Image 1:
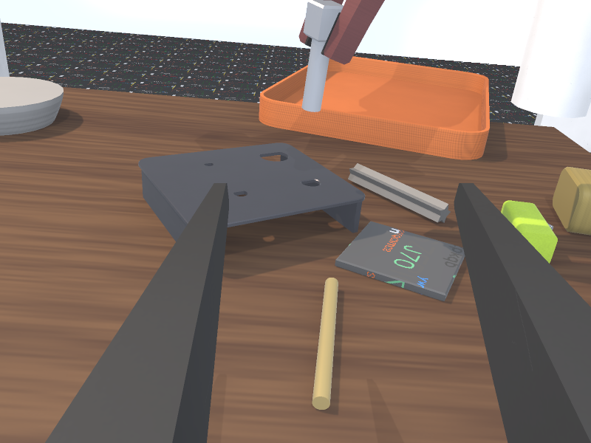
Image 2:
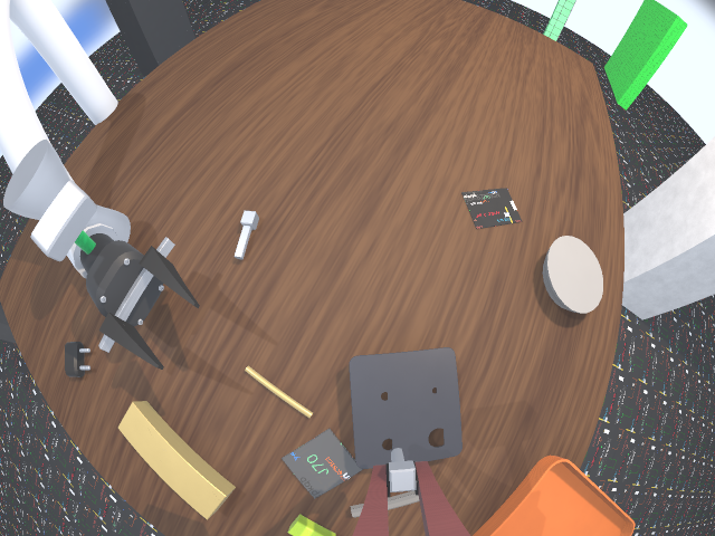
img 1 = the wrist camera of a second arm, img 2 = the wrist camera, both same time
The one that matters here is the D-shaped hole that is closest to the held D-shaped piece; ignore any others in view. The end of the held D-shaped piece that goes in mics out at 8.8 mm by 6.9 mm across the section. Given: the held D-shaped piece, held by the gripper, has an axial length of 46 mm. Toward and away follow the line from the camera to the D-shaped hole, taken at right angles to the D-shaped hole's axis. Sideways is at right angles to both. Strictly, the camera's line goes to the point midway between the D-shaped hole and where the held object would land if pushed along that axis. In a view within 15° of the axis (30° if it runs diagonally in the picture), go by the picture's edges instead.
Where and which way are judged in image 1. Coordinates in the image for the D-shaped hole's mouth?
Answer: (310, 182)
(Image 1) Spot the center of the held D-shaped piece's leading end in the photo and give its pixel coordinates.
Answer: (311, 108)
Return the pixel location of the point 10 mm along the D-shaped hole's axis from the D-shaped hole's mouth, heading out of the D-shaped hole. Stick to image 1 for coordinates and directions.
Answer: (312, 163)
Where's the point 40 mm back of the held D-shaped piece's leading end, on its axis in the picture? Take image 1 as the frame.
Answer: (325, 18)
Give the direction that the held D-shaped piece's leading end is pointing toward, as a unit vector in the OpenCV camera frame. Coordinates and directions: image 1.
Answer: [-0.14, 0.84, 0.53]
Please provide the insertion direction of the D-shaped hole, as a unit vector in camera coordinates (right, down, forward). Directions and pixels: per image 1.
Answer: [-0.08, 0.89, 0.46]
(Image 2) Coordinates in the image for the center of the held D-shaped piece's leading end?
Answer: (397, 454)
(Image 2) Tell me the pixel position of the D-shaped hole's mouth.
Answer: (388, 444)
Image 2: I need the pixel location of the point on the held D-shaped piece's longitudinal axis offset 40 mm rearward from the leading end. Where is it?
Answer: (402, 477)
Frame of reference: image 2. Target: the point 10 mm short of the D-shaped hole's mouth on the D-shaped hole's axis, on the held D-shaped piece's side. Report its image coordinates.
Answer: (390, 448)
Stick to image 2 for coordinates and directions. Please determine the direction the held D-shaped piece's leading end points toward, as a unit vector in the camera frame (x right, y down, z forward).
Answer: [0.08, 0.33, 0.94]
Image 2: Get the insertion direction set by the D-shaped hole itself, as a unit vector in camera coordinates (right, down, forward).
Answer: [-0.02, 0.34, 0.94]
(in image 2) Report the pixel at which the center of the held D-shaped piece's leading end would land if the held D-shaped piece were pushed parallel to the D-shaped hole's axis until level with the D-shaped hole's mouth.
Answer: (390, 440)
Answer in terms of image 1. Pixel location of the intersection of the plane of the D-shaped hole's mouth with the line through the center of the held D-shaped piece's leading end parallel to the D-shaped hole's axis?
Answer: (304, 182)
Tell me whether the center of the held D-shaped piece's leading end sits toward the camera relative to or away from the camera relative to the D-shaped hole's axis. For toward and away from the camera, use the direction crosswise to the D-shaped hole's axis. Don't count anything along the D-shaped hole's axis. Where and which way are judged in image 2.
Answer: Toward
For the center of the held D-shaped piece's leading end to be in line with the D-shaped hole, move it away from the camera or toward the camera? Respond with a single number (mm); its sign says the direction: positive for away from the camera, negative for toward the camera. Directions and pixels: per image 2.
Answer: 2.3
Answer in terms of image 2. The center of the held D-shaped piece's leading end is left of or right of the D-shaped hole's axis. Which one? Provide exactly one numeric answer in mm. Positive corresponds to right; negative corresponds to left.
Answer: 2.4
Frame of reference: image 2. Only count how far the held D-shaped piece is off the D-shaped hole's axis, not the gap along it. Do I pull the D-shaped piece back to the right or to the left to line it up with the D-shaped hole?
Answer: left
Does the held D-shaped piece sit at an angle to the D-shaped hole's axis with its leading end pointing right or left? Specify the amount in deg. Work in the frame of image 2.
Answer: Right, 6 deg
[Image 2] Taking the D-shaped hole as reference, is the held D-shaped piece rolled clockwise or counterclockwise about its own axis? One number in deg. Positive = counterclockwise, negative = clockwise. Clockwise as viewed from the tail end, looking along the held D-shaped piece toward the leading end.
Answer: -1
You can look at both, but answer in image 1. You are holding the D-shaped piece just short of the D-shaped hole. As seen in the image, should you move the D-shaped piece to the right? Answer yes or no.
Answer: Yes
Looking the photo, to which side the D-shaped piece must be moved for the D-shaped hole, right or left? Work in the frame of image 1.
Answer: Right
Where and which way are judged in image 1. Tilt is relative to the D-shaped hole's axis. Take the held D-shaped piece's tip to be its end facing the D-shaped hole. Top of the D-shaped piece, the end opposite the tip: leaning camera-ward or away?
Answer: Camera-ward
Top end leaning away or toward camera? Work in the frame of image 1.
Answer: toward
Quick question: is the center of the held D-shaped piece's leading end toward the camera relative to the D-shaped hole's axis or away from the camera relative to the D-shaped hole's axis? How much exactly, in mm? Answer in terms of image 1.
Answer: Toward, 0.6 mm
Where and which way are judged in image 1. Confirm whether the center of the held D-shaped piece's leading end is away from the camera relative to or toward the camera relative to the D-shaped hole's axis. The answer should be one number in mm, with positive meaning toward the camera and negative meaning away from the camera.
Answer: 0.6
